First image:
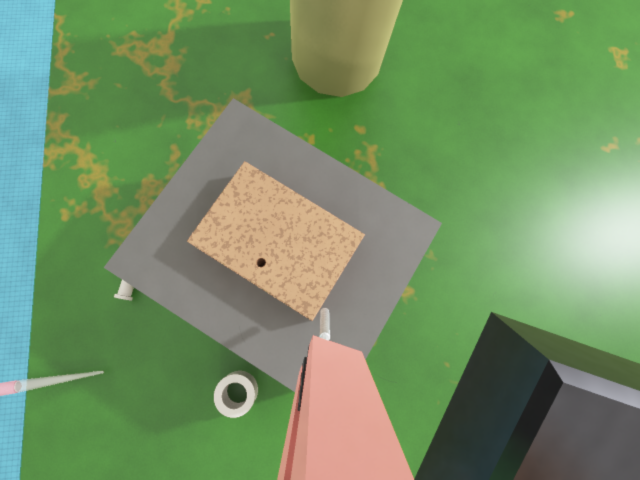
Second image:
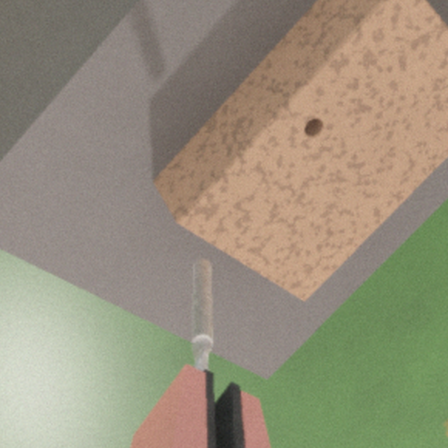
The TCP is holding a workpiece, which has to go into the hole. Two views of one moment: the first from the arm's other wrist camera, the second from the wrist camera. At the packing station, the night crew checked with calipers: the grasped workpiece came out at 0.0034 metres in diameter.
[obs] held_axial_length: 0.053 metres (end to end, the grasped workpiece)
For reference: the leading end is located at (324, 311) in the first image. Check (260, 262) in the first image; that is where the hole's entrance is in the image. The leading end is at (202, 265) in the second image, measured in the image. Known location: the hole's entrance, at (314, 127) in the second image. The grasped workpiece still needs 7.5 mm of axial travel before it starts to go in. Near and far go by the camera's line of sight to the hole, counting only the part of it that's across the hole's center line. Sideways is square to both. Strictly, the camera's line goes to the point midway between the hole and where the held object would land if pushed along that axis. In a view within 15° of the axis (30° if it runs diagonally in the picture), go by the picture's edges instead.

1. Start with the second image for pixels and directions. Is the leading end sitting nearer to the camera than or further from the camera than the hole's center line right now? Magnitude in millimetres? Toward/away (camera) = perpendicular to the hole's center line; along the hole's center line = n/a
further, 3.9 mm
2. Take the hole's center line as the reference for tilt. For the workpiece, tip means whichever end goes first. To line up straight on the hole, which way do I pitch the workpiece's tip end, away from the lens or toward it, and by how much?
Toward the lens, 19°
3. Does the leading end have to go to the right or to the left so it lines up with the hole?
right
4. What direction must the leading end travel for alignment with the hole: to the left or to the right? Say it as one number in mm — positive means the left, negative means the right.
-33.0
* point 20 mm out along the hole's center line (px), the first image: (255, 254)
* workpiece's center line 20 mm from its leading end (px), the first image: (324, 333)
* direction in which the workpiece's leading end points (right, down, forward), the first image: [0.01, -0.17, 0.98]
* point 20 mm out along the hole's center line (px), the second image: (369, 182)
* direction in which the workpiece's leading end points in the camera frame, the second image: [0.00, -0.39, 0.92]
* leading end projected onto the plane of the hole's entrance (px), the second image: (188, 242)
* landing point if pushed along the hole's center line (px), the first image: (323, 312)
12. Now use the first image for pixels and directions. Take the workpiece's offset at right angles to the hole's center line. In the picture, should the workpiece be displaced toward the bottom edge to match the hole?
No
